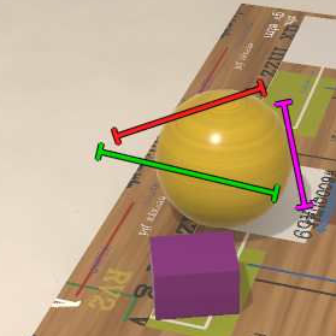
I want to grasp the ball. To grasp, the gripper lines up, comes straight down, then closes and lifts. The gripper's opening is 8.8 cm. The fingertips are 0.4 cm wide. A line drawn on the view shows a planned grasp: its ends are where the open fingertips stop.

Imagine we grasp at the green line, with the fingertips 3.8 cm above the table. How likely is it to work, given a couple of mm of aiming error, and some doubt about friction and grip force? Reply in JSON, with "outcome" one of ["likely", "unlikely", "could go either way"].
{"outcome": "unlikely"}
